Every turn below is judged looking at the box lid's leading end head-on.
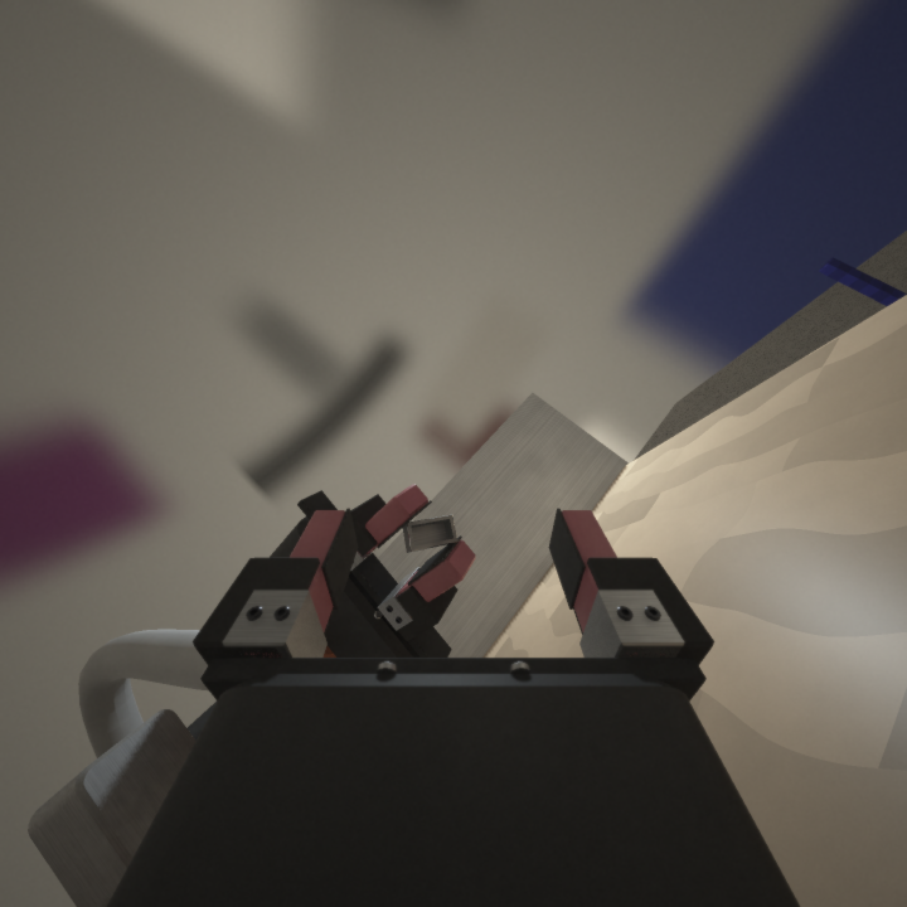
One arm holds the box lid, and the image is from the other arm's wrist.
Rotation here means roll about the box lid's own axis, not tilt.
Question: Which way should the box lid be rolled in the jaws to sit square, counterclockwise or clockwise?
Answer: counterclockwise
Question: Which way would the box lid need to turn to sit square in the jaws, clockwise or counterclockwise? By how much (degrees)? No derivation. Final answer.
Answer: counterclockwise, 31°
